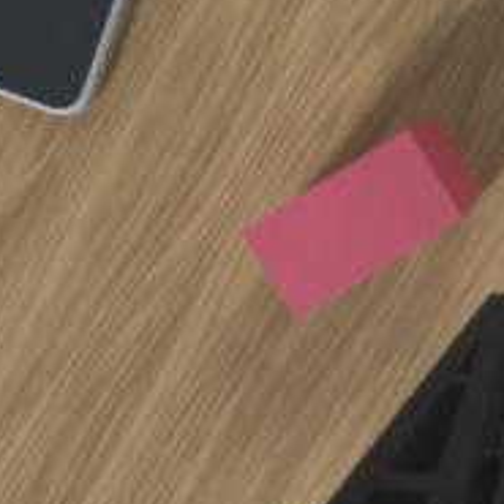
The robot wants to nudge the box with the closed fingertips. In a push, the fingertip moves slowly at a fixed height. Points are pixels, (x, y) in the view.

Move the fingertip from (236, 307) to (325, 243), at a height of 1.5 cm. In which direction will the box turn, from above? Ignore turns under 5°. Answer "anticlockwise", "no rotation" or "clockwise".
no rotation
